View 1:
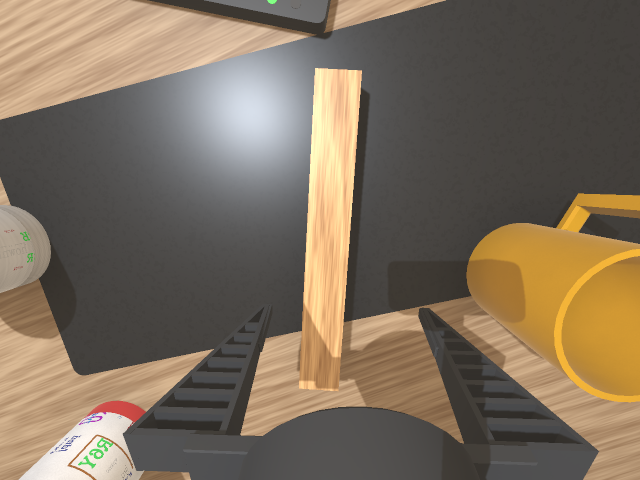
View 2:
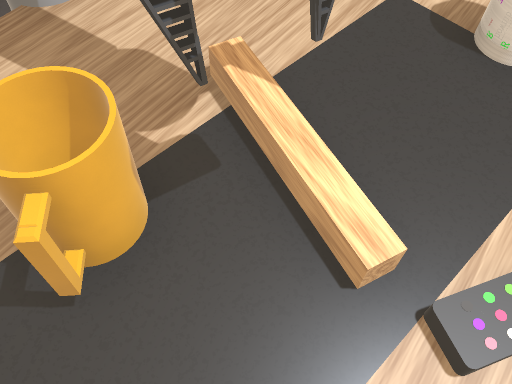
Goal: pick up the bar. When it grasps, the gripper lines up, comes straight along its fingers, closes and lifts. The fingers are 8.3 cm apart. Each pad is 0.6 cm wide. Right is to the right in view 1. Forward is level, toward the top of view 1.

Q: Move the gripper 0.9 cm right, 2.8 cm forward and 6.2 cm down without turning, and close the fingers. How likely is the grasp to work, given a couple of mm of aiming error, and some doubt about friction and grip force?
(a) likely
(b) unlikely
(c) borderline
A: a

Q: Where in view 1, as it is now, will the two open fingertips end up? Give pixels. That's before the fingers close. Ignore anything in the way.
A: [298, 241] and [410, 244]

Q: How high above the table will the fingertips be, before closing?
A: 1.8 cm

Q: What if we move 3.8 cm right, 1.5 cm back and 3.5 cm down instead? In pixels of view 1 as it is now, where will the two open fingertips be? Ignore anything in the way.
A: [337, 310] and [459, 313]

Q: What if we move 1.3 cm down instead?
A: [276, 300] and [412, 303]

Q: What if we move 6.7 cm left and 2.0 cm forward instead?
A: [154, 272] and [300, 276]

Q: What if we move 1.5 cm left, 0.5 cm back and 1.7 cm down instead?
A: [253, 305] and [386, 308]
